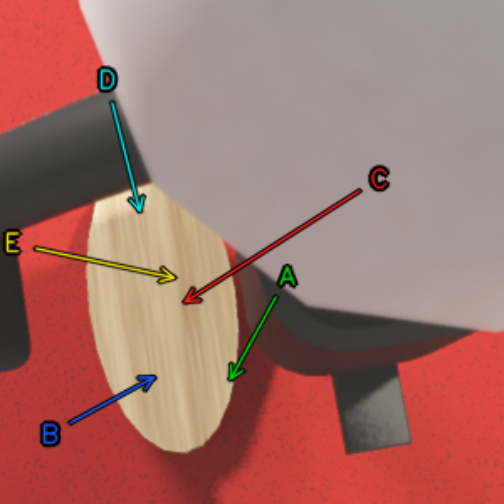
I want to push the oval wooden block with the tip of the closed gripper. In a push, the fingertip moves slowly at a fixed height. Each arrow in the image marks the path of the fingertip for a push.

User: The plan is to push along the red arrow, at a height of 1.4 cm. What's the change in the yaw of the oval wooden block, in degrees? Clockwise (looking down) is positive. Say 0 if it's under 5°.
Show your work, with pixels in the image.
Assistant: The push goes from [359, 190] to [185, 301].
In the image, it goes mostly left.
The center of mass is at [164, 309].
The push's line passes through the center of mass.
Pushing left, through the center of mass, slides it with almost no turn.
Answer: 0
